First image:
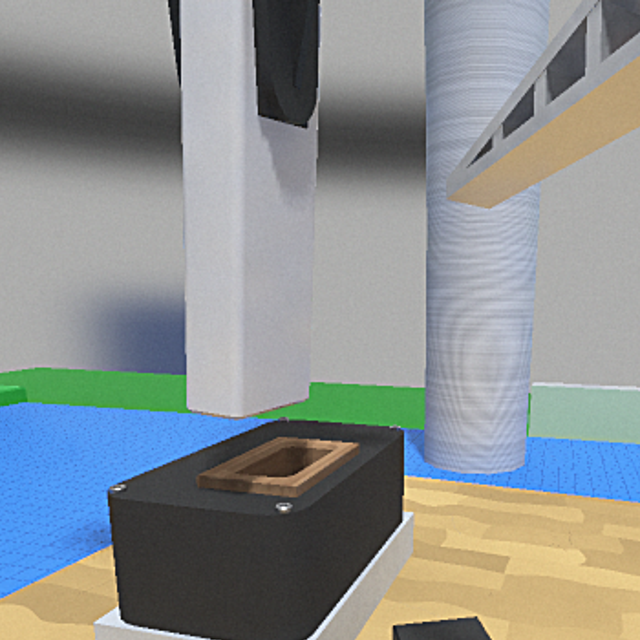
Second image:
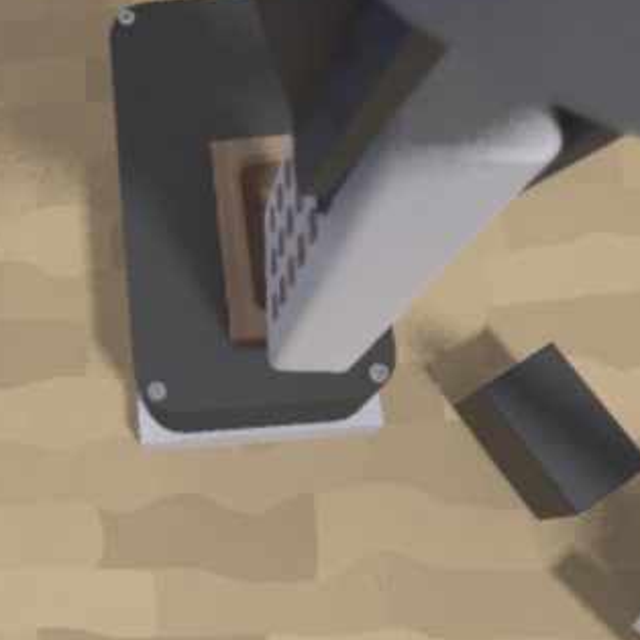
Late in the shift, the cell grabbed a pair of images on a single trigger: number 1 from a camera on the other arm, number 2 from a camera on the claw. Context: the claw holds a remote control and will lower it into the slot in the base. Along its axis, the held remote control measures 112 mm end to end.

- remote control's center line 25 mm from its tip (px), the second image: (326, 251)
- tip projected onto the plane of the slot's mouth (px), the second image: (297, 311)
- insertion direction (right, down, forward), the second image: [0.09, 0.33, 0.94]
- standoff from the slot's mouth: 22 mm

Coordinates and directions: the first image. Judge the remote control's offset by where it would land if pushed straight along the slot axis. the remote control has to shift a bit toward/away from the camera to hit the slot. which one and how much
away, 19 mm

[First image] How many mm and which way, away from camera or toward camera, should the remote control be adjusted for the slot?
19 mm away from the camera.
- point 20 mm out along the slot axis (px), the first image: (284, 399)
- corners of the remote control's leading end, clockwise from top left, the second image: (269, 211), (338, 212), (346, 367), (273, 365)
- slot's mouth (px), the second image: (285, 230)
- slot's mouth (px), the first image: (286, 457)

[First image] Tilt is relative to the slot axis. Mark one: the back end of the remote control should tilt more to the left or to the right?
left
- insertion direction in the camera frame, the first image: [-0.02, 0.97, 0.24]
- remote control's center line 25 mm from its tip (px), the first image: (253, 321)

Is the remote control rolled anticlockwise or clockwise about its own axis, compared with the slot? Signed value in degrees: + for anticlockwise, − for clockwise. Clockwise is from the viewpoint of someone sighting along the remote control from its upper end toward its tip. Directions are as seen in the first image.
-5.6

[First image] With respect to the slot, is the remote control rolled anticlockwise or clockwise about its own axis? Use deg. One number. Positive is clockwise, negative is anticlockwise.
5.6
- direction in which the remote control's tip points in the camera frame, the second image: [0.03, 0.34, 0.94]
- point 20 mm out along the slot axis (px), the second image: (292, 202)

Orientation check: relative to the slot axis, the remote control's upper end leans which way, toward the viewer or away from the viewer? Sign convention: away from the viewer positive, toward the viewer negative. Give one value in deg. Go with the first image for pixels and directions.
-1.3
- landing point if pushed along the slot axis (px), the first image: (255, 474)
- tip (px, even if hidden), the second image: (306, 286)
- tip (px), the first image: (252, 406)

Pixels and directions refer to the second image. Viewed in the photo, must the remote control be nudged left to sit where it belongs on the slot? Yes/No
Yes

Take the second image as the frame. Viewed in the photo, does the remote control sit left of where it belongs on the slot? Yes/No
No

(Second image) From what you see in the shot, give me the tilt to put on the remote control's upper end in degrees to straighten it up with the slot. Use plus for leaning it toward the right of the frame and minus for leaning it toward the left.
-2.9°
